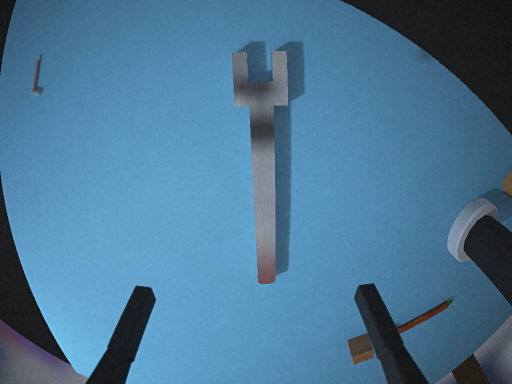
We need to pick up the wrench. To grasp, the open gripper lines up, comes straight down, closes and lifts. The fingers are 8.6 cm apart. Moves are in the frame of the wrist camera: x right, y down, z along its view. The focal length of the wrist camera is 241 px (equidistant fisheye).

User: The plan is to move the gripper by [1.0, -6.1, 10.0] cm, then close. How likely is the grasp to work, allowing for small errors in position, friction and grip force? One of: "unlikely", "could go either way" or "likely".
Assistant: could go either way

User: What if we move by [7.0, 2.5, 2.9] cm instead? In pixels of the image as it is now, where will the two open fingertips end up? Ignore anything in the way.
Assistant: [304, 315] and [427, 294]

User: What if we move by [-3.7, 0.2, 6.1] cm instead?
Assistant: [141, 257] and [265, 260]
